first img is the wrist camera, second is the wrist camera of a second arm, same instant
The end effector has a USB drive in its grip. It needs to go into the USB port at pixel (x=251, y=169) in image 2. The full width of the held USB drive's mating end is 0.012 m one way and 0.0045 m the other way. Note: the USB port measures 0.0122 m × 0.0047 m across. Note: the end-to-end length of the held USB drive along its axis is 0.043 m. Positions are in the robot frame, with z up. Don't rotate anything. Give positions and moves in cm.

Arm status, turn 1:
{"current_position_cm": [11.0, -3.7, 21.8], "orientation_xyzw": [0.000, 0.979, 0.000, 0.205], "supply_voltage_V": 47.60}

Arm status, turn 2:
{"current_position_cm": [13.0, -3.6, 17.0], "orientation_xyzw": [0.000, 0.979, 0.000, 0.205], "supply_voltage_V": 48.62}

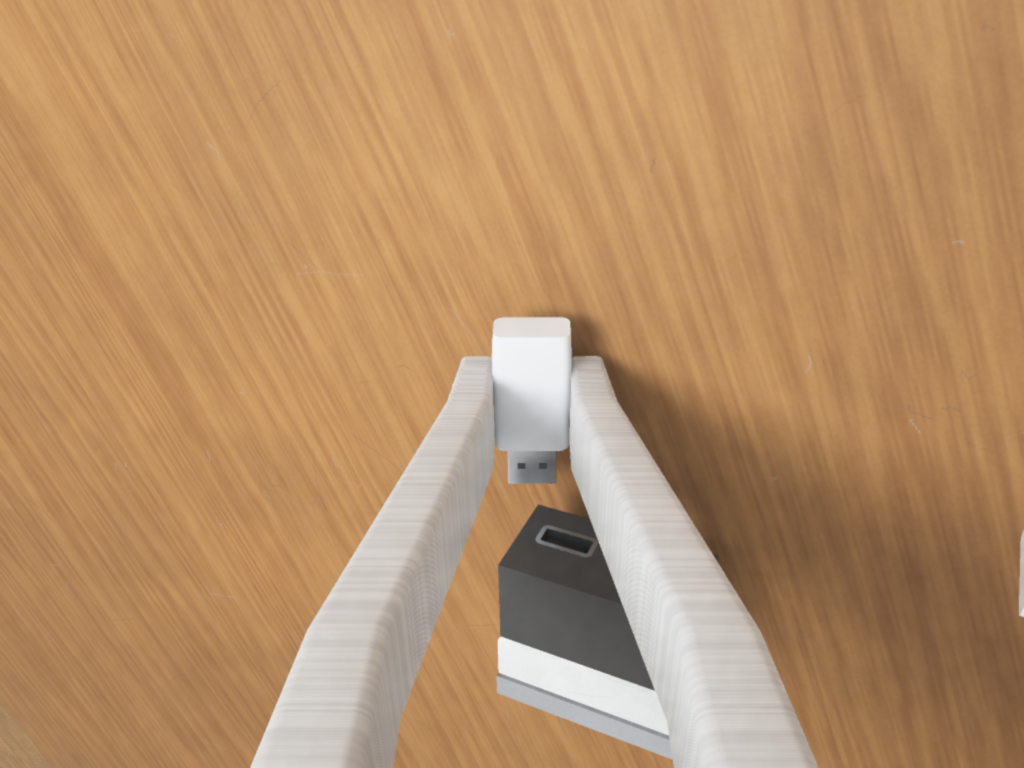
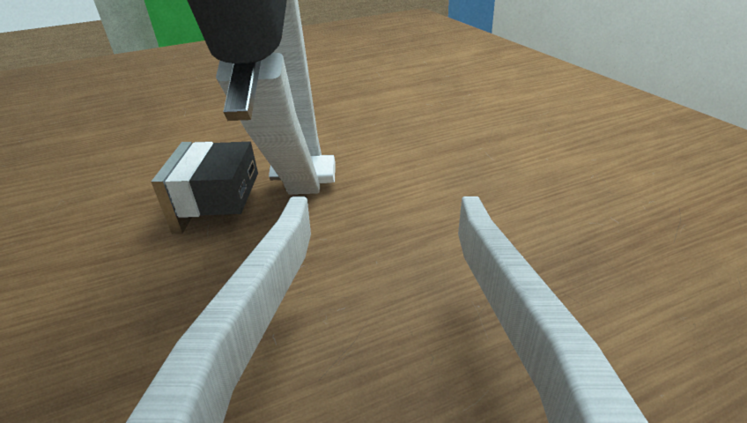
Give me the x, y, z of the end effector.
[13.0, -3.6, 17.0]

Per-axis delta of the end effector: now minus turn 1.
[2.0, 0.1, -4.8]
